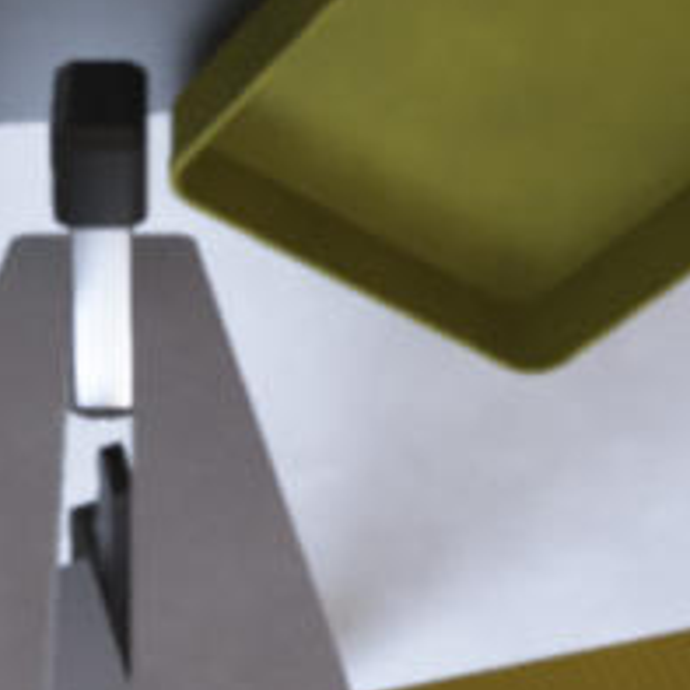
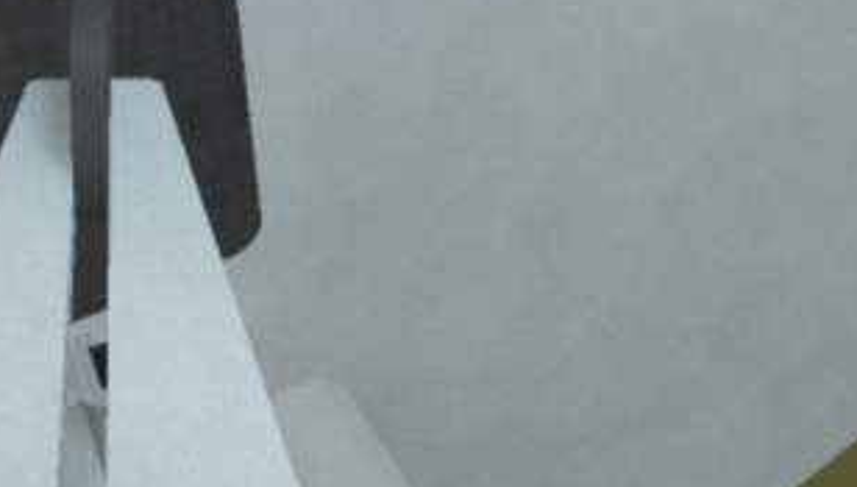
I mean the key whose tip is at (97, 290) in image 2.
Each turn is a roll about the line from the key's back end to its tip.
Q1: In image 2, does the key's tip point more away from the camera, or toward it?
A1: away
